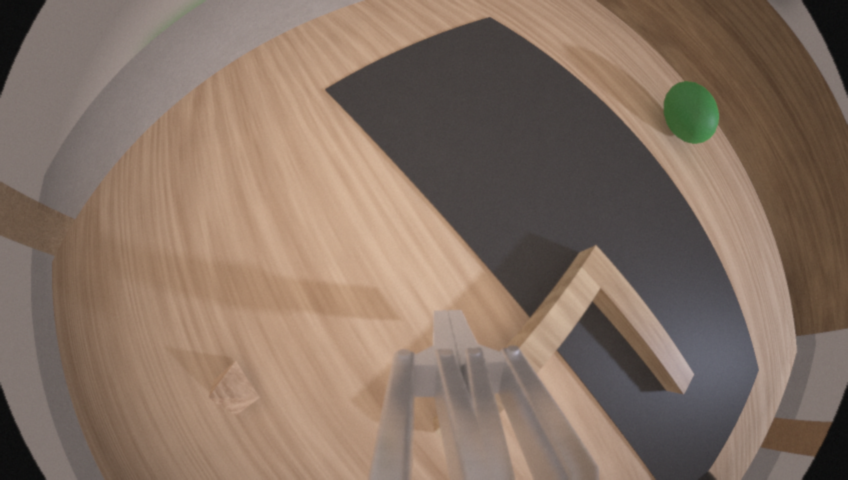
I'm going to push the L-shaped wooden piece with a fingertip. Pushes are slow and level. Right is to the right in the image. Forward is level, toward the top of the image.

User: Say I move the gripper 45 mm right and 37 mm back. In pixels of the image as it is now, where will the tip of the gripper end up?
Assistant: (528, 384)

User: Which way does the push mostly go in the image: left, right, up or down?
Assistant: right

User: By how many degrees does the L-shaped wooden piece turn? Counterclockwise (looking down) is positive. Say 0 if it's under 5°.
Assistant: 15

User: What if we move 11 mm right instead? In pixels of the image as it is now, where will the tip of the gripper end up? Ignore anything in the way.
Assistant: (467, 323)
